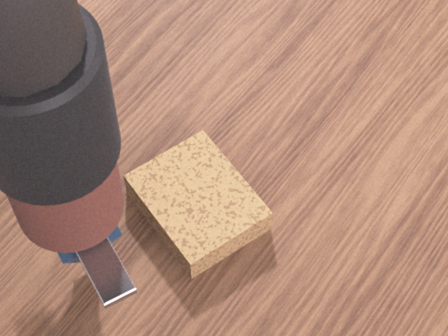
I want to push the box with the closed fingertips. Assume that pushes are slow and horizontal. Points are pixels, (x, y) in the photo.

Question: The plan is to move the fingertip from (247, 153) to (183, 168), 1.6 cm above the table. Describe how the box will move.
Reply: It slides, and turns counterclockwise by about 30° (seen from above).
